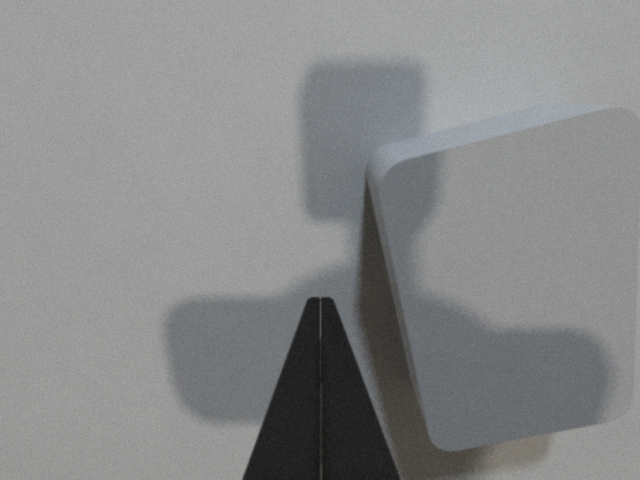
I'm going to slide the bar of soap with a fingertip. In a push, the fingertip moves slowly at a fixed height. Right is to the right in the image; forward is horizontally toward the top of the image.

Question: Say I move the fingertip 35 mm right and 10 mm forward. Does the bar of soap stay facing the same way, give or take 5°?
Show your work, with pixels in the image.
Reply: The push goes from [320, 304] to [453, 271].
In the image, it goes mostly right.
The center of mass is at [497, 285].
The push's line passes above the center of mass.
Pushing right, above the center of mass, turns it clockwise.
Answer: No.
